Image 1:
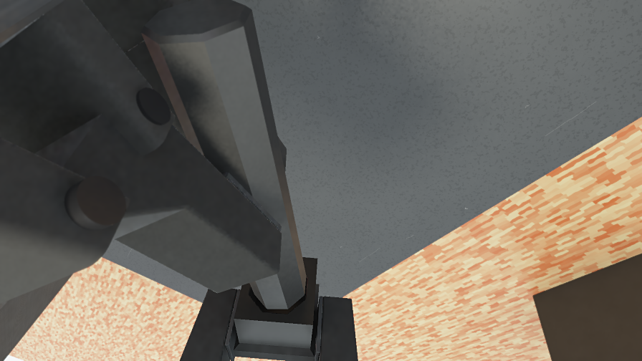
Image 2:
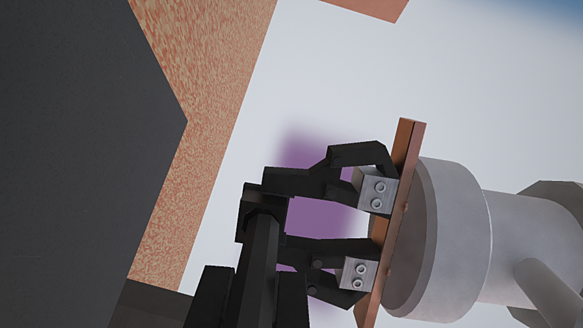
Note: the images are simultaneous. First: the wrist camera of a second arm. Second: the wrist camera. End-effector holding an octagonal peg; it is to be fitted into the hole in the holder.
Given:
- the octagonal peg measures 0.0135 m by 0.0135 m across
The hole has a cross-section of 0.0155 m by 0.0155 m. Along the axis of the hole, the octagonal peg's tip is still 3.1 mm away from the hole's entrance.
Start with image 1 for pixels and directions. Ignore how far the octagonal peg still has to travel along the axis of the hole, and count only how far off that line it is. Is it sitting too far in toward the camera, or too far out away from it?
Too far in toward the camera
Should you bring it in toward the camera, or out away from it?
Out away from it
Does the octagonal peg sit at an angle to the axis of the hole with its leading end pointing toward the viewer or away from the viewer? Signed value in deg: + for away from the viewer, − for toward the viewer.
1
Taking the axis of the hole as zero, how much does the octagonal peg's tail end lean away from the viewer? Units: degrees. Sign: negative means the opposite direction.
-1
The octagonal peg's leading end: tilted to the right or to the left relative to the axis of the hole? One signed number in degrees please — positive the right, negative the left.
8
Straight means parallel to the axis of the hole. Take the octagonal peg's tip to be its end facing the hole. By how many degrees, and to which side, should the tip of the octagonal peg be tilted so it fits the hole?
8° to the left
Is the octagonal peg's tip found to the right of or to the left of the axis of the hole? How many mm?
1 mm right
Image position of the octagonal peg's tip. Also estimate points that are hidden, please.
(281, 286)
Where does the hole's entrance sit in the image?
(278, 286)
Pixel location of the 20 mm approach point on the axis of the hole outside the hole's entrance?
(277, 243)
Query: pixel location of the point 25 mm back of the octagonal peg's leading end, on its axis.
(263, 230)
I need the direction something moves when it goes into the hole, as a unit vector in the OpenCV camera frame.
[-0.07, 0.72, 0.69]
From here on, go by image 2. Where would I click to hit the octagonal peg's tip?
(263, 226)
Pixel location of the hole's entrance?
(259, 225)
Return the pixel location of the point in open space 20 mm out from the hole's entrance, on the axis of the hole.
(254, 246)
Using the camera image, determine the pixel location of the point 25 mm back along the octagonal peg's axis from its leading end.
(257, 264)
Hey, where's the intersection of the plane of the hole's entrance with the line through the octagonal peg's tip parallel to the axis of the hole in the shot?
(264, 223)
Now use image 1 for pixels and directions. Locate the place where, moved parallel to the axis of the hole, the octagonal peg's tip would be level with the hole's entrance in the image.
(281, 292)
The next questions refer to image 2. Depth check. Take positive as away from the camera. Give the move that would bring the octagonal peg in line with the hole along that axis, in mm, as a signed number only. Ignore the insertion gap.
+1
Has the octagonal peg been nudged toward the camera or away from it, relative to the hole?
Toward it
